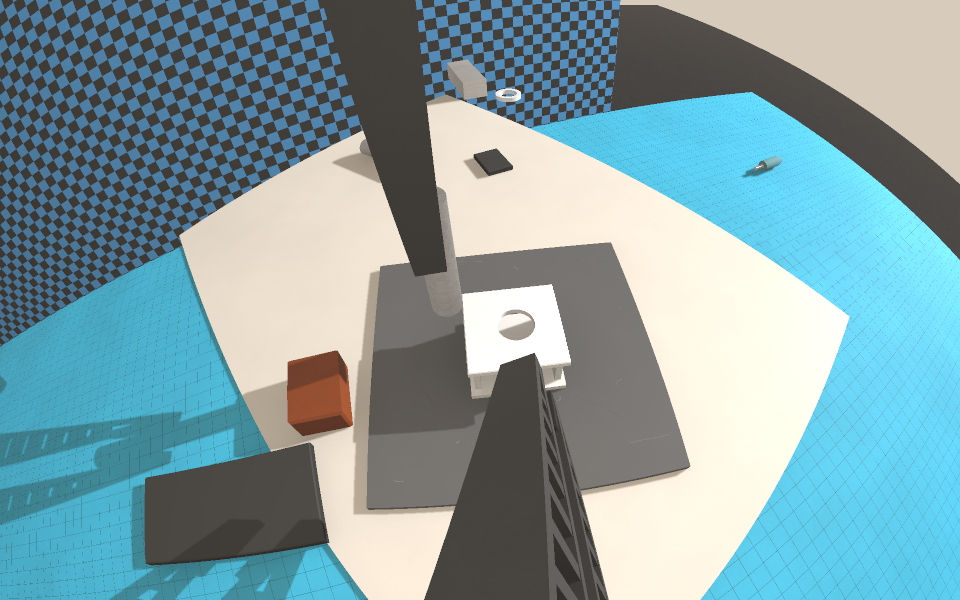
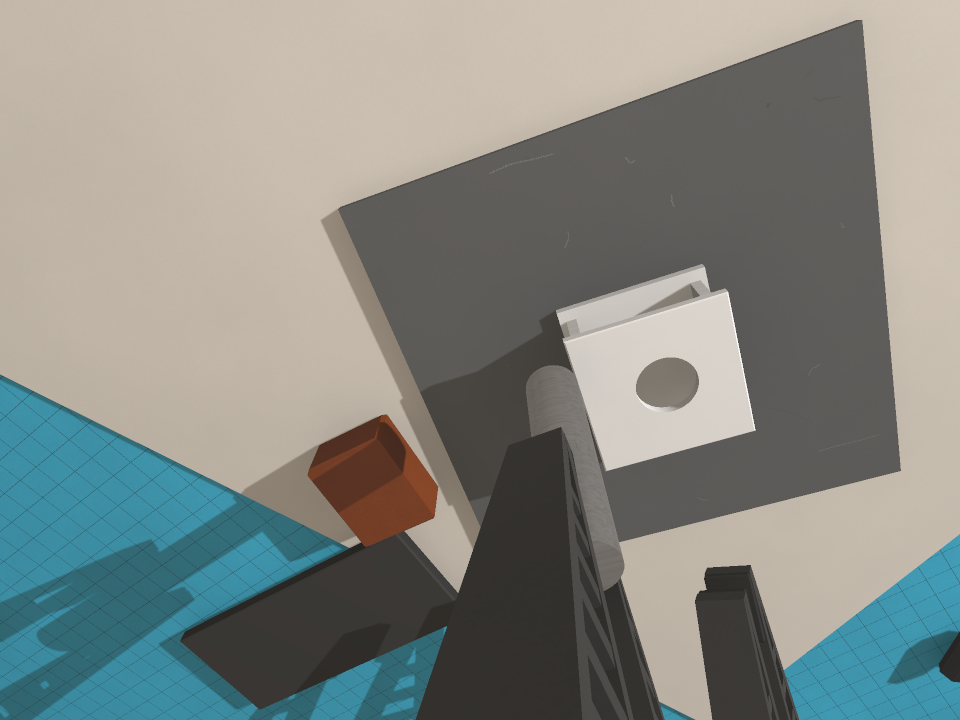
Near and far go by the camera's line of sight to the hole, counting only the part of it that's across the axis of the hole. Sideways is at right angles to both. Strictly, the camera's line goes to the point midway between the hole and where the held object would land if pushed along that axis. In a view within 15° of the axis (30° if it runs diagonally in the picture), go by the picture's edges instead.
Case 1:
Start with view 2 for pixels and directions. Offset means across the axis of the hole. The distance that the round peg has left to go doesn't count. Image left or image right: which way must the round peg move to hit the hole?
Image right

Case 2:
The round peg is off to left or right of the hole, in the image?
Left

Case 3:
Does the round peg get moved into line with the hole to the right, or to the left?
right

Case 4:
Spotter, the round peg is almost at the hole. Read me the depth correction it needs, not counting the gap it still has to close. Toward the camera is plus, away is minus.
-13 mm

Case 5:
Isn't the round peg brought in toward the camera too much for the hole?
Yes

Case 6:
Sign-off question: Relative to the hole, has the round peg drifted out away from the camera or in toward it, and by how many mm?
In toward the camera, 13 mm

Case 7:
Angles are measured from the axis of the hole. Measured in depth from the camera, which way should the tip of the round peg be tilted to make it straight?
Away from the camera
